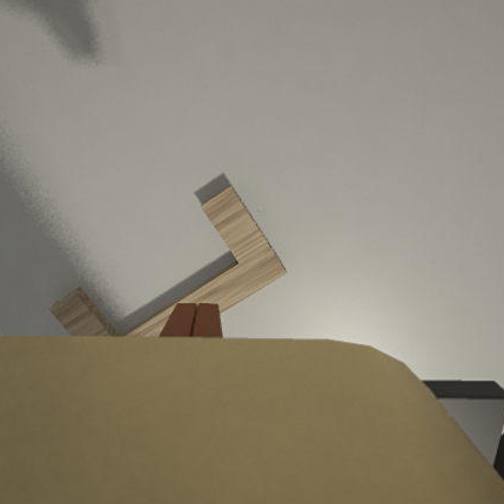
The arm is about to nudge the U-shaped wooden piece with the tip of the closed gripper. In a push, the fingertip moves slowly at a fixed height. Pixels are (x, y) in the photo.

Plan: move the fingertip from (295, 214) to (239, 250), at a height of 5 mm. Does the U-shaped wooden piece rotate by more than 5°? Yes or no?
No
